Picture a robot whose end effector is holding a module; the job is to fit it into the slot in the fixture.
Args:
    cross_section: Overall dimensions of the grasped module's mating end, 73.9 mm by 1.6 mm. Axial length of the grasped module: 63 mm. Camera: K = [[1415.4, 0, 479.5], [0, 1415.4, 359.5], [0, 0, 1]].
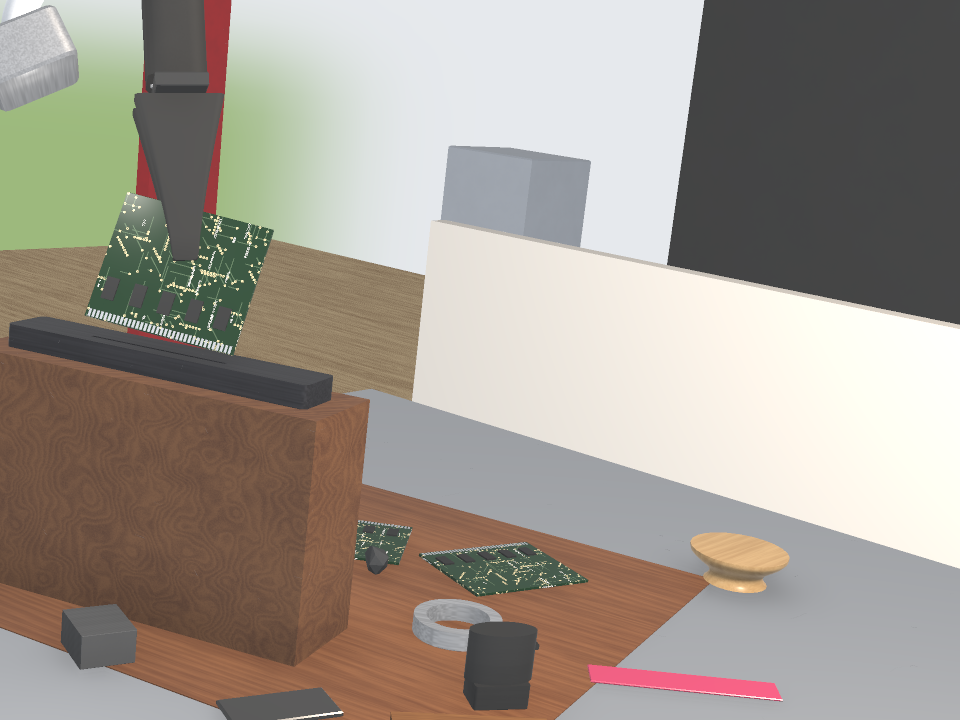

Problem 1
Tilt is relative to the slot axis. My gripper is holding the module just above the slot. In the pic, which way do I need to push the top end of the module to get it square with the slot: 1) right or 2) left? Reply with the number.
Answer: 2
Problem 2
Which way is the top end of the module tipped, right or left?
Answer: It's tipped right.
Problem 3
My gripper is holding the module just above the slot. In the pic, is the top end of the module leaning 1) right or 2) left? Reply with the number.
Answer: 1
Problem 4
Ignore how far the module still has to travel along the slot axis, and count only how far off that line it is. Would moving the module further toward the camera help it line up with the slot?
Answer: No
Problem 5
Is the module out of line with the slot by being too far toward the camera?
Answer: Yes
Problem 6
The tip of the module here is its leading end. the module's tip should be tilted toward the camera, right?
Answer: no
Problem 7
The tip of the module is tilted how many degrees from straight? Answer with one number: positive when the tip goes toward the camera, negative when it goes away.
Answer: +20°
